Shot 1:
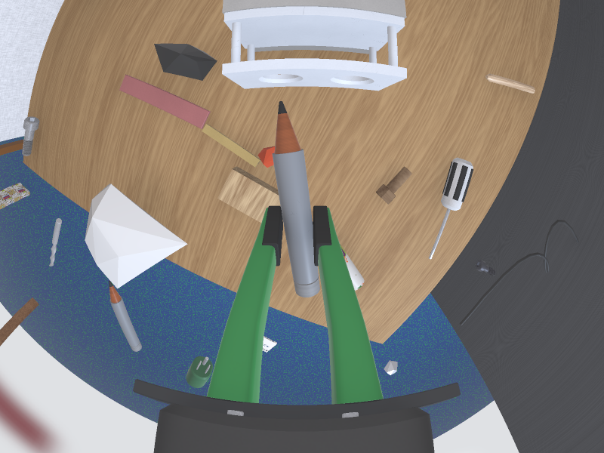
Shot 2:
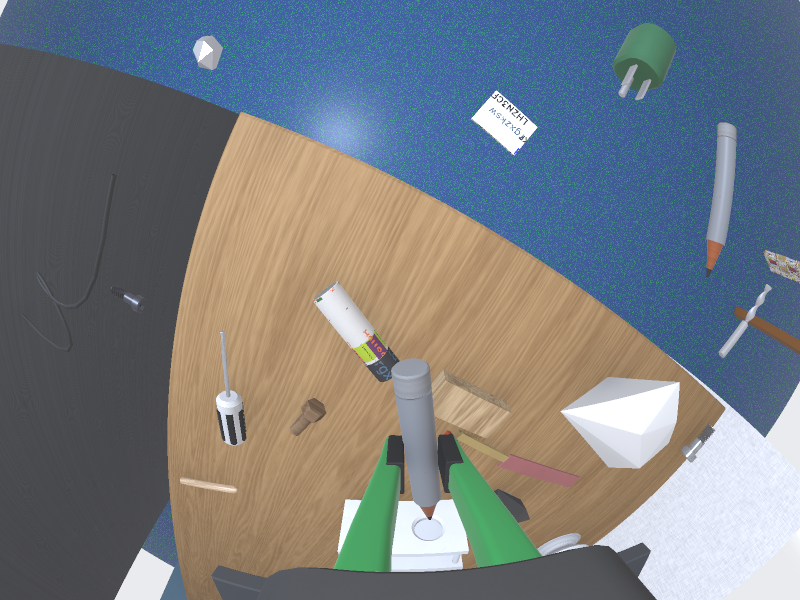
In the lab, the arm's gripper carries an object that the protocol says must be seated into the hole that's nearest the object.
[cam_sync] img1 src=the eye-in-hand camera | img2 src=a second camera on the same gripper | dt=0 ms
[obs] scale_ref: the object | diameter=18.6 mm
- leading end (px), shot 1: [280, 101]
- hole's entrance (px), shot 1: [280, 78]
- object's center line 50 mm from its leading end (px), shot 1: [292, 183]
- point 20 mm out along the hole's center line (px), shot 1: [280, 111]
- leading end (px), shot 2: [429, 519]
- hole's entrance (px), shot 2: [428, 527]
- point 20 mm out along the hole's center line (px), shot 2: [430, 514]
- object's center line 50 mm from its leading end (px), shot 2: [424, 478]
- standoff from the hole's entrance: 14 mm
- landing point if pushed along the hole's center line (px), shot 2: [428, 528]
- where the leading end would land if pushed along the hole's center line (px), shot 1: [280, 78]
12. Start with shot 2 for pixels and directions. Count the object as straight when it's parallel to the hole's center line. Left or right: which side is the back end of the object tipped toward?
Left
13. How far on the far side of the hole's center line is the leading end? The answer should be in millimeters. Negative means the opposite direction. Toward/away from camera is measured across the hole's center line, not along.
-1
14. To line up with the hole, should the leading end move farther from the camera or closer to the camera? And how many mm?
farther, 1 mm
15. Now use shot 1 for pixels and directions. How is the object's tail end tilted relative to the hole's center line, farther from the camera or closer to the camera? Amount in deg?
farther, 1°
